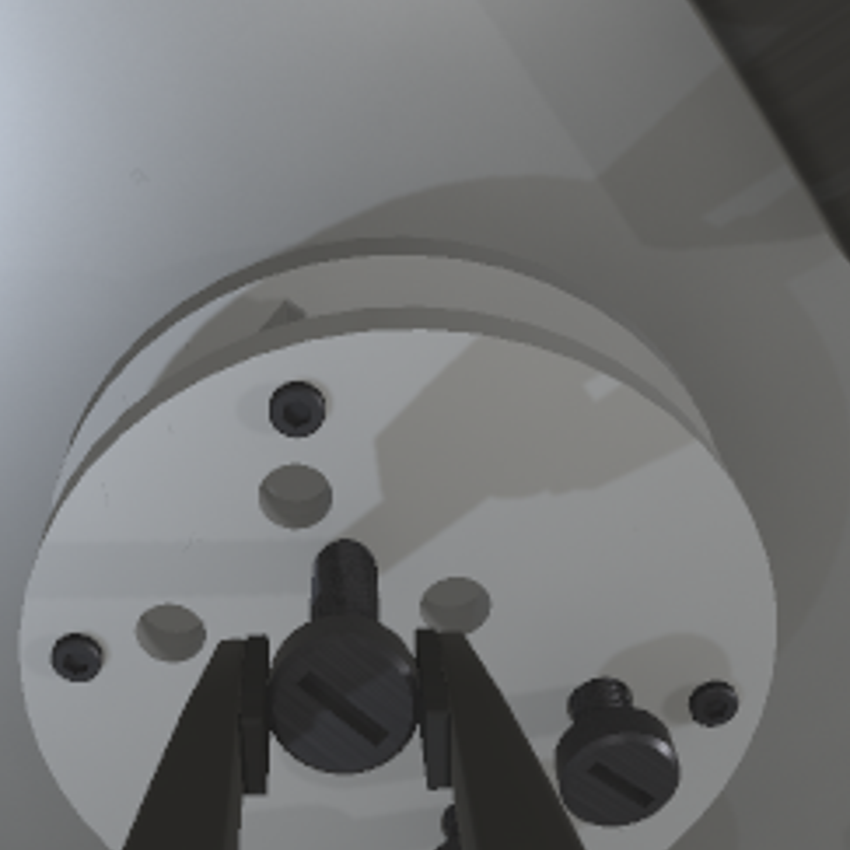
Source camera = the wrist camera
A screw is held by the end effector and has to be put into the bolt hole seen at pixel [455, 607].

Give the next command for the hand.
Tilt the screw's rear end 12 degrees away from the camera, pivoting on its tip. Shift the screw 13.1 mm right and 7.8 mm away from the camera. Then guide it straight in.
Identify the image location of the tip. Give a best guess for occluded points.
(345, 568)
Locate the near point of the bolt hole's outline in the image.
(452, 577)
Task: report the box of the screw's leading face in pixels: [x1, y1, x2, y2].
[313, 539, 376, 597]
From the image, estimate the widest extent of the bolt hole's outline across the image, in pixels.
71 px
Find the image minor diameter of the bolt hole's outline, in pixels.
59 px
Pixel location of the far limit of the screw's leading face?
(348, 597)
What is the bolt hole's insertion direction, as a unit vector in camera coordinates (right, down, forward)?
[-0.05, -0.39, 0.92]
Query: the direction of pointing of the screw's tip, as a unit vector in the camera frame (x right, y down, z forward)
[-0.02, -0.19, 0.98]
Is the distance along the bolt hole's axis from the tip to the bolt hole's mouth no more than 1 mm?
yes
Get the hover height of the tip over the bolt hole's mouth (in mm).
0.9 mm
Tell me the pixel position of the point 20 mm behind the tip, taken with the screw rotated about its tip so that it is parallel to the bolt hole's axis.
(348, 662)
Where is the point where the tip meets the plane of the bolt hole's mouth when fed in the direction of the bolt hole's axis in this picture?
(344, 564)
